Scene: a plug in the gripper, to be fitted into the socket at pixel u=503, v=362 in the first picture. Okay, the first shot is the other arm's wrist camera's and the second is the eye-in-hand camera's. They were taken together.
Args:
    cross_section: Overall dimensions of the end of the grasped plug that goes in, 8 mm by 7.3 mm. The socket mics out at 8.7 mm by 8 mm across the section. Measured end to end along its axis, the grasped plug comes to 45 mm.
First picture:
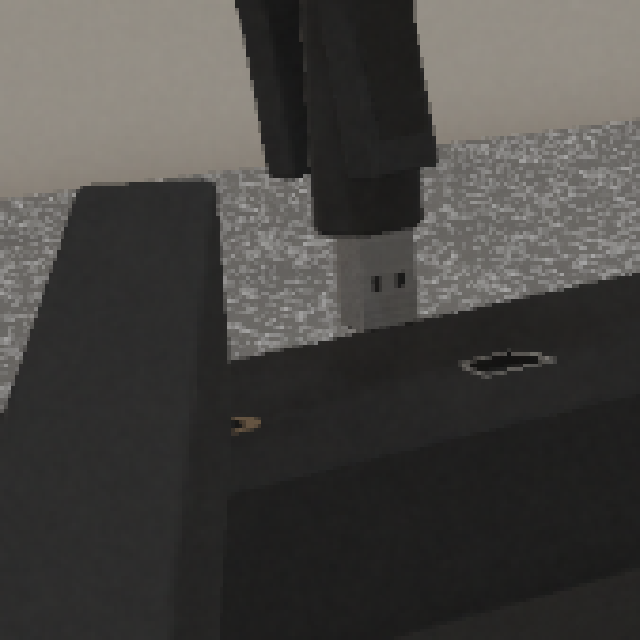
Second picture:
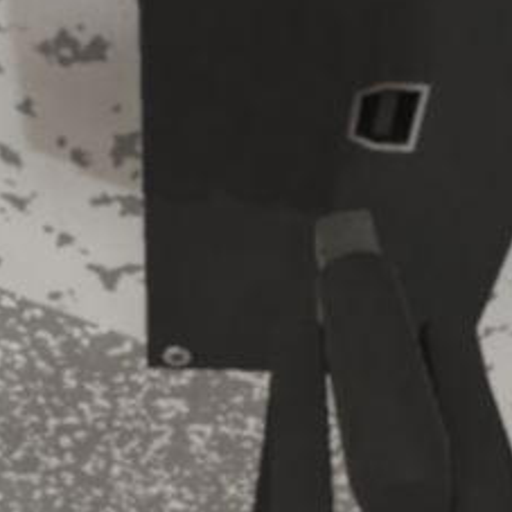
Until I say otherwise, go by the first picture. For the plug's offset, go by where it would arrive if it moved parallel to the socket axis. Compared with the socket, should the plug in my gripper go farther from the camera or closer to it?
It should go farther from the camera.
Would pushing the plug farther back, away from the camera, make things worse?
No
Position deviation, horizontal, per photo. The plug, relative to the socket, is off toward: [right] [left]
Left
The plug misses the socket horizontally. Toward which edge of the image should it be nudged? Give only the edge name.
right
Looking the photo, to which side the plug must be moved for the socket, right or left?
Right
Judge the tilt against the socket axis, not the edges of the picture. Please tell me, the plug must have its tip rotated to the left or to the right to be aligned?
To the right.
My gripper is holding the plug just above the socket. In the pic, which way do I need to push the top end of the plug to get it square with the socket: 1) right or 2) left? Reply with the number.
2
